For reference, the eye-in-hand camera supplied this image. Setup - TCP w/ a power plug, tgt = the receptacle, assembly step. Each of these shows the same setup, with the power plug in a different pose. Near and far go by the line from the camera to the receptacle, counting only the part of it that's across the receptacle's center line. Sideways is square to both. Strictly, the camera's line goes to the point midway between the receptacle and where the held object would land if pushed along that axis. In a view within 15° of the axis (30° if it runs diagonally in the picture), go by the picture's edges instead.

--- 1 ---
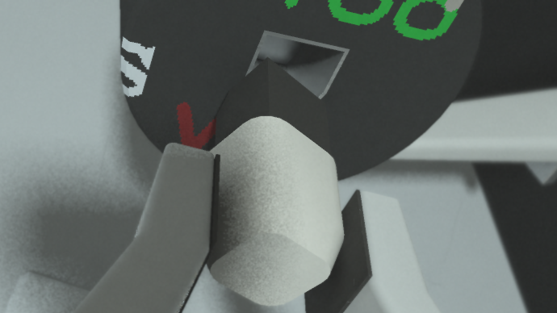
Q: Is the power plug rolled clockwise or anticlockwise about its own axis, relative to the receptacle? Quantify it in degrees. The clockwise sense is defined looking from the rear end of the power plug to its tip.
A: clockwise, 24 degrees

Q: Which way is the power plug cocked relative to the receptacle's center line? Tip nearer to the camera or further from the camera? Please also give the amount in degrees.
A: further, 4 degrees

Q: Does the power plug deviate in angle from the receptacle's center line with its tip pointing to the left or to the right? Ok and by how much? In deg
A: right, 7 degrees

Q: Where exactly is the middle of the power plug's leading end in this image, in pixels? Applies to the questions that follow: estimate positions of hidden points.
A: [266, 105]

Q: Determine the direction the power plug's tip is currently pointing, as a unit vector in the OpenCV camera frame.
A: [0.00, -0.75, 0.67]

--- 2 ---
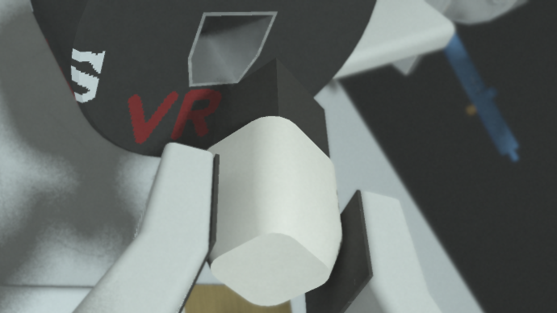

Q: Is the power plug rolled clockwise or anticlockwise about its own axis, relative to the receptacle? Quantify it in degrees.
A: clockwise, 32 degrees

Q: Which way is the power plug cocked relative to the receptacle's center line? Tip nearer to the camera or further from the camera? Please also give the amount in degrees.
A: further, 21 degrees

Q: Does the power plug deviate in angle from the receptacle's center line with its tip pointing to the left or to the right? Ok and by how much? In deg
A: right, 20 degrees

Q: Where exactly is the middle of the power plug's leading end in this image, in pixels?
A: [266, 105]

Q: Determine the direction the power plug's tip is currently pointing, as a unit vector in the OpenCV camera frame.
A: [0.00, -0.75, 0.67]

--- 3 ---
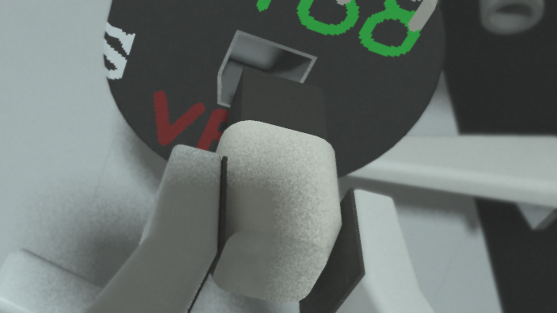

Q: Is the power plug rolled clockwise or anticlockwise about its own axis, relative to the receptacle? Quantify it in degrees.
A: anticlockwise, 5 degrees

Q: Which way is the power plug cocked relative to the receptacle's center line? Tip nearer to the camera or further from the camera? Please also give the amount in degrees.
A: further, 3 degrees

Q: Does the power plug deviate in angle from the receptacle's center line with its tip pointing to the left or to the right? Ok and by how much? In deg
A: right, 1 degree

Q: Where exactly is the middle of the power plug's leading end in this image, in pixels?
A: [269, 111]

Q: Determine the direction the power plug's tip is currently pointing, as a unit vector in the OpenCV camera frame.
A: [0.02, -0.71, 0.71]

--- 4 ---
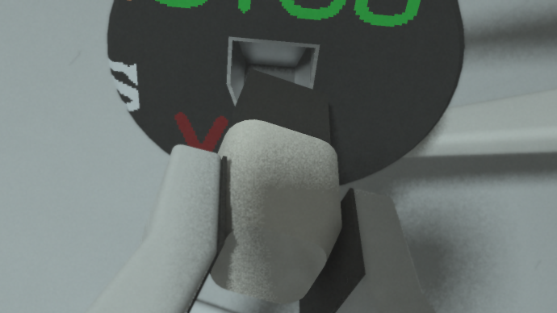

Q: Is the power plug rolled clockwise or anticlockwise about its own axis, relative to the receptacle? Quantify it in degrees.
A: clockwise, 16 degrees

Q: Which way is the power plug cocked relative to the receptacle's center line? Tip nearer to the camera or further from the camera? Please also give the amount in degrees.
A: further, 5 degrees

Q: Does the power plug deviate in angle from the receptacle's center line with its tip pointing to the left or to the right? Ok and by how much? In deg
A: left, 1 degree

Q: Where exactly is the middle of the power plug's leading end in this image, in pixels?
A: [273, 114]

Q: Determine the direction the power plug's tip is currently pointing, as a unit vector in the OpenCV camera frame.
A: [0.05, -0.69, 0.72]

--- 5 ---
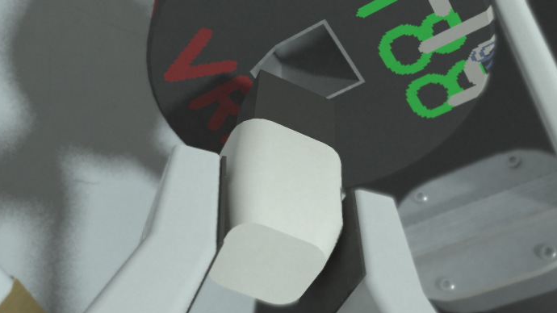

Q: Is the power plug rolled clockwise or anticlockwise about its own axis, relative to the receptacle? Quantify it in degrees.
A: anticlockwise, 33 degrees

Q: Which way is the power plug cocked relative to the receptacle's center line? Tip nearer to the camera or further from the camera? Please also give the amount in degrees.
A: further, 7 degrees

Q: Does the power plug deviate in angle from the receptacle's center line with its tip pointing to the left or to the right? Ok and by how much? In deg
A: right, 3 degrees

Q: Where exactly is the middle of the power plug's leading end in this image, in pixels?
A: [278, 117]

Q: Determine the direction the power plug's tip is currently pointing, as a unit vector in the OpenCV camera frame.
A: [0.08, -0.67, 0.74]
